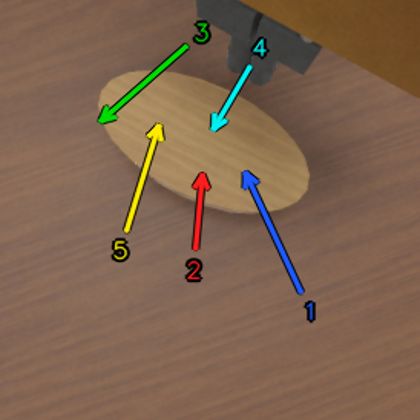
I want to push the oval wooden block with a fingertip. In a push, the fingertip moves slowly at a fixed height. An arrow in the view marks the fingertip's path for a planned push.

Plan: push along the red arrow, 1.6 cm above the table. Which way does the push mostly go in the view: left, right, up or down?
up

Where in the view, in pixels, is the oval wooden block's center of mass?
(202, 146)

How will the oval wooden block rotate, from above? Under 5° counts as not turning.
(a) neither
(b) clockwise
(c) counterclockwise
a
